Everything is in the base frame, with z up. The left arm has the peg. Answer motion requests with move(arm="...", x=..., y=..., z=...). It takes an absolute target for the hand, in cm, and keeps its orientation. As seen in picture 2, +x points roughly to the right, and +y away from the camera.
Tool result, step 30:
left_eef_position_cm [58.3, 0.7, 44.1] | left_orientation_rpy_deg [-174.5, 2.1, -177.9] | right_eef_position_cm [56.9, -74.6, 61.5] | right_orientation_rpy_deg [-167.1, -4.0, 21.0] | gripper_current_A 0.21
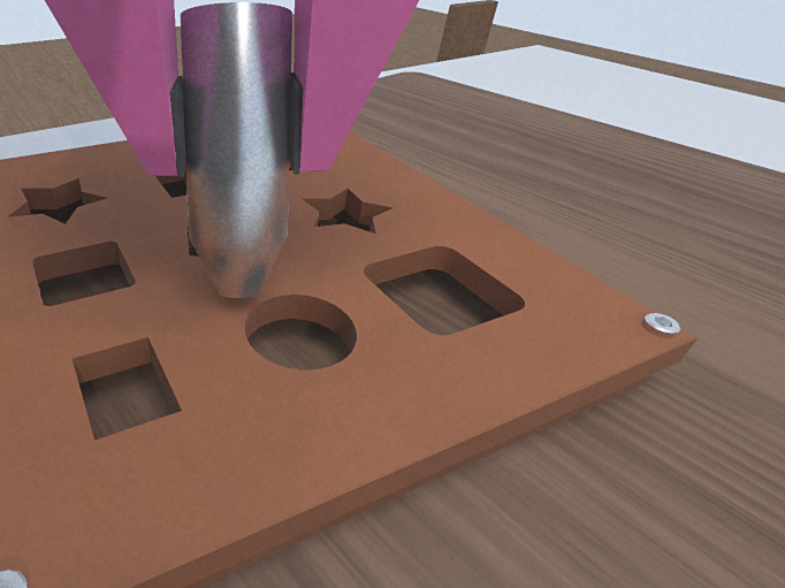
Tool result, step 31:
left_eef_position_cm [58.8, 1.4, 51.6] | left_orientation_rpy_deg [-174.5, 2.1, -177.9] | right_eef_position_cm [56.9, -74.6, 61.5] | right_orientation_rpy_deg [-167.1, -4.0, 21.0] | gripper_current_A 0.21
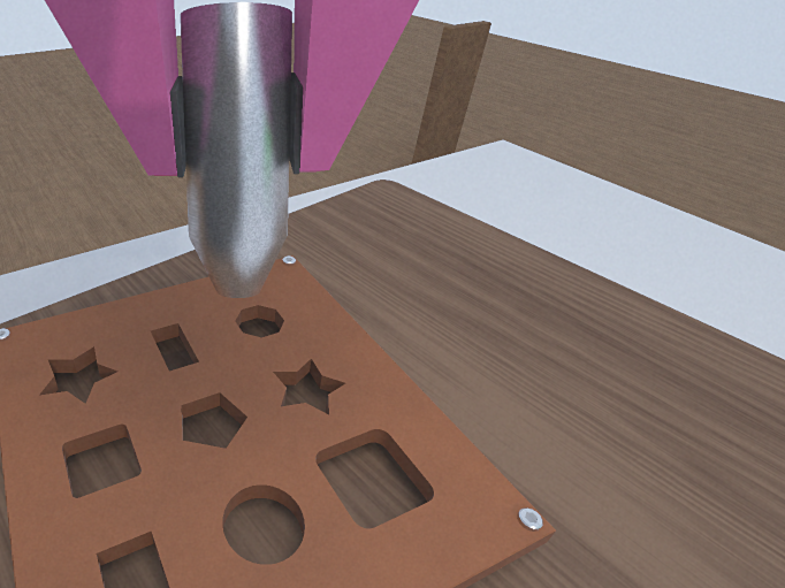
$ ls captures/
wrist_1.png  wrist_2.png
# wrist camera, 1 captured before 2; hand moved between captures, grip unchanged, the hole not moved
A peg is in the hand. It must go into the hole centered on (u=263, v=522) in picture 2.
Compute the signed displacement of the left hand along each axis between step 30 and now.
[0.5, 0.7, 7.5]

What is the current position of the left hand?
[58.8, 1.4, 51.6]

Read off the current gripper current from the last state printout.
0.21 A

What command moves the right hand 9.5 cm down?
move(arm="right", x=56.9, y=-74.6, z=52.0)

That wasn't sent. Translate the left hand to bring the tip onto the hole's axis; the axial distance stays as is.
move(arm="left", x=59.7, y=-0.2, z=51.6)
